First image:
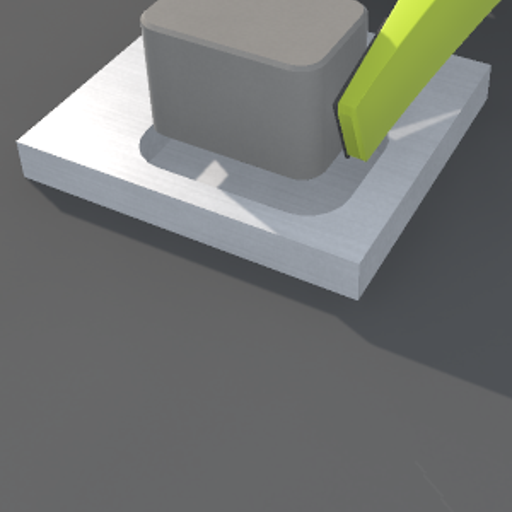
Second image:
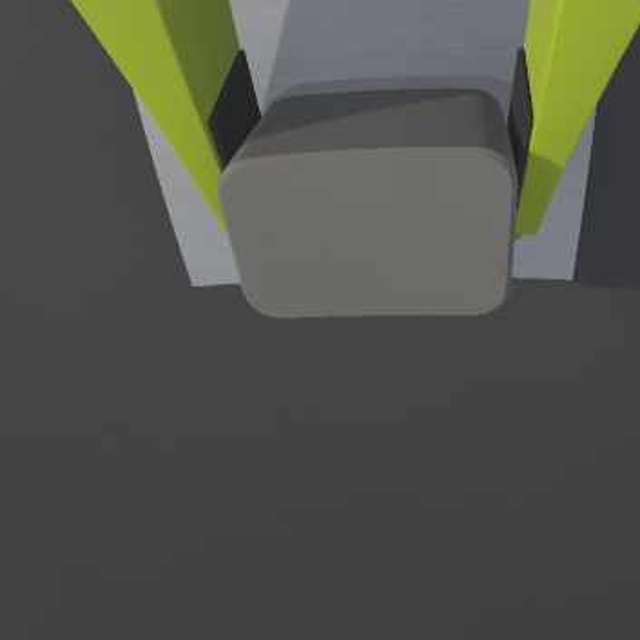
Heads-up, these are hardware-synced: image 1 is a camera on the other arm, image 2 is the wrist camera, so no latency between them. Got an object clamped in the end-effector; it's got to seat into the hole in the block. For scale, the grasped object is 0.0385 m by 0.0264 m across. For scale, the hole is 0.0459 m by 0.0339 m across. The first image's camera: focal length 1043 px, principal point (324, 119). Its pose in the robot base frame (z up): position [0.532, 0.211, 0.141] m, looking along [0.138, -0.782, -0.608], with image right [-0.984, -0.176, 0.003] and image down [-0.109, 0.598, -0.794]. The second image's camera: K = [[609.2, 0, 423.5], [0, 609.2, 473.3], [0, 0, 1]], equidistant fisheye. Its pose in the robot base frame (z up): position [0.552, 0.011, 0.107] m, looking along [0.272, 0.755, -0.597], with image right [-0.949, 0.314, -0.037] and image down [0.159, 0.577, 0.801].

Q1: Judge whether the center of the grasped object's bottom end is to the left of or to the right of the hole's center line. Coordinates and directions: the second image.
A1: Left
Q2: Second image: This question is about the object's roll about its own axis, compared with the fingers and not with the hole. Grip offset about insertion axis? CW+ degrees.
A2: -3°
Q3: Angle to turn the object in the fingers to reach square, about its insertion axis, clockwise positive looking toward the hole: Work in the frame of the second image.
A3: +3°
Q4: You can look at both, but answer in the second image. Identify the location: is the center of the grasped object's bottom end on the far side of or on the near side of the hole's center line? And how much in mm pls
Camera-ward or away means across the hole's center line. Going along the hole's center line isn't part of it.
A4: 2 mm to the near side
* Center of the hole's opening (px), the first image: (264, 139)
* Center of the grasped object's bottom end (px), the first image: (259, 122)
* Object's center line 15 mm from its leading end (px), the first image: (256, 61)
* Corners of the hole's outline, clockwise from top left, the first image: (121, 154), (211, 68), (402, 125), (329, 227)
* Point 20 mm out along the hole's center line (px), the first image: (261, 57)
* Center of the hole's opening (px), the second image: (401, 169)
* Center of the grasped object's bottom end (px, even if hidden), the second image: (384, 161)
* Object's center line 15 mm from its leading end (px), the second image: (376, 202)
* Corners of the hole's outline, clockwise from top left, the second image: (254, 88), (543, 78), (529, 252), (286, 255)
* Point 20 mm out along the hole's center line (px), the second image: (392, 226)
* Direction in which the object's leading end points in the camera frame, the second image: [0.04, -0.80, 0.60]
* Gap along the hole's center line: 2 mm
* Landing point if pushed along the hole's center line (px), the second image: (385, 157)
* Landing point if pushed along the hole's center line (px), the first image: (259, 129)
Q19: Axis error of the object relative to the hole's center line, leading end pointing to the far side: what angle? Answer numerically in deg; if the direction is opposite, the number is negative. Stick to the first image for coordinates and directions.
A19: 0
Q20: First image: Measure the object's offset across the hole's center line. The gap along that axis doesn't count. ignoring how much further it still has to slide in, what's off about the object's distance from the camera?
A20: it's too far
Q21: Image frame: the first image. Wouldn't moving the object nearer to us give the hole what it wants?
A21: Yes
